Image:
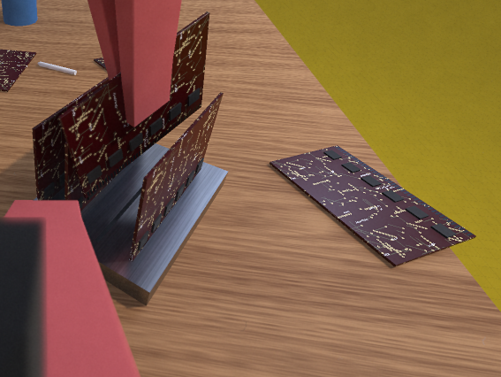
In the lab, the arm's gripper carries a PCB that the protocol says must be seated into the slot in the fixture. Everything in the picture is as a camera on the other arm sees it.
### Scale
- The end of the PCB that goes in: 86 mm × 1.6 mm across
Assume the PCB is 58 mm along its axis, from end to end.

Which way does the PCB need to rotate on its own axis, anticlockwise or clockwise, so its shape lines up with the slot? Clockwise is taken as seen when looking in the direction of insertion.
anticlockwise
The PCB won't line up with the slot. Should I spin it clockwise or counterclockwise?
Spin it 17° counterclockwise.
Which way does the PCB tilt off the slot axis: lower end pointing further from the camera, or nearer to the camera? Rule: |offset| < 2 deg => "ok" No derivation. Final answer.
further
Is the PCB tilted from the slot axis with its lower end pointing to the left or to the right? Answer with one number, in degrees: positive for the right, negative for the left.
9
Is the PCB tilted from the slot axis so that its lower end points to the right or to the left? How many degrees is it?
9 deg right
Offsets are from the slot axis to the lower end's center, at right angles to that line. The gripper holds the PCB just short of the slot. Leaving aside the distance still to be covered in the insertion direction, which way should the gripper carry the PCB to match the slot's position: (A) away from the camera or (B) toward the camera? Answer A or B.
B
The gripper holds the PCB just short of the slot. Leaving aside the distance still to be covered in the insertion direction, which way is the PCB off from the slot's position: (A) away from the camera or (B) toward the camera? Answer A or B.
A
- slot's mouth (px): [138, 193]
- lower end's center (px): [145, 149]
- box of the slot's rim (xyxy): [96, 156, 171, 240]
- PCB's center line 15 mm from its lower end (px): [144, 130]
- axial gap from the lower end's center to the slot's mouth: 27 mm
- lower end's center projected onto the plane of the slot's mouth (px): [139, 186]
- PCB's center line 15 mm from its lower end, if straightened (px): [149, 126]
